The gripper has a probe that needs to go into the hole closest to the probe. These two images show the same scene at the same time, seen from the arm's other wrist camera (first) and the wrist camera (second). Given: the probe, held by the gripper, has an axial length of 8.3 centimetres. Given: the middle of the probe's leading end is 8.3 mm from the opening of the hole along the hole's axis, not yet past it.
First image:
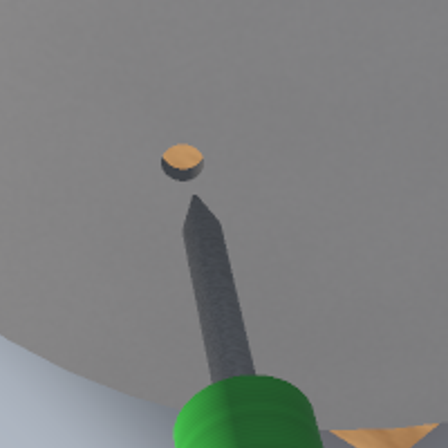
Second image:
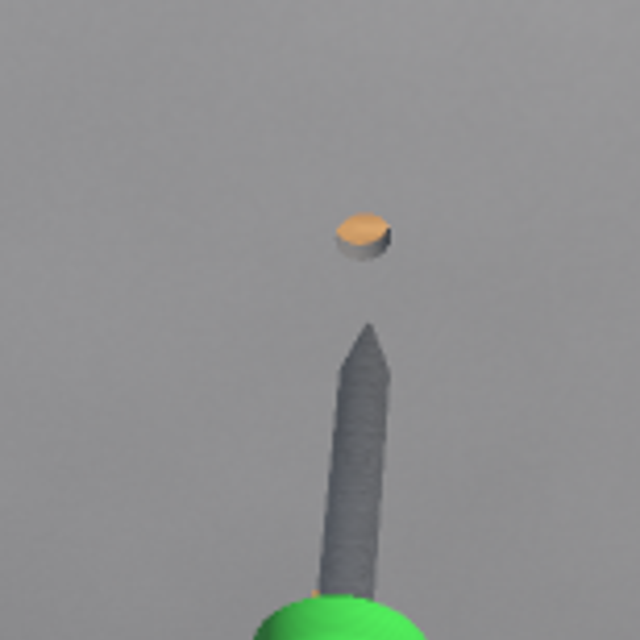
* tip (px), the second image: (368, 325)

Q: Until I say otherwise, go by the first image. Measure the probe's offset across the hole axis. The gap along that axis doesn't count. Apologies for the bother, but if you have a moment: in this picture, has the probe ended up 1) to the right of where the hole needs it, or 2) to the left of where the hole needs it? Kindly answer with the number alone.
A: 1

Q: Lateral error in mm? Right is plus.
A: 1.2 mm
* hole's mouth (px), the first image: (182, 162)

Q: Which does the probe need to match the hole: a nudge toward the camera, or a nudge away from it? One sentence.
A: It needs a nudge away from the camera.

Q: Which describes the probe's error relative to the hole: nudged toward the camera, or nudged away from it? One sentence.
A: It's nudged toward the camera.
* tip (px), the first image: (194, 196)
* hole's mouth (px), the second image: (363, 237)

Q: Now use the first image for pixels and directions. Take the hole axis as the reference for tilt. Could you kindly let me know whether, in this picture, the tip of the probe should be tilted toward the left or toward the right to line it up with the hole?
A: The tip should be tilted toward the right.

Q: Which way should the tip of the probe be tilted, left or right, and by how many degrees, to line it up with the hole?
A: Right, 7 degrees
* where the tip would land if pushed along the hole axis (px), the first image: (195, 149)
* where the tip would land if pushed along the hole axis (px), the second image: (362, 259)
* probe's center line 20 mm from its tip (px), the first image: (224, 335)
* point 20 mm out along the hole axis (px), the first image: (180, 286)
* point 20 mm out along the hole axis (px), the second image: (381, 405)
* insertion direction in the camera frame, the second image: [0.02, -0.68, 0.73]
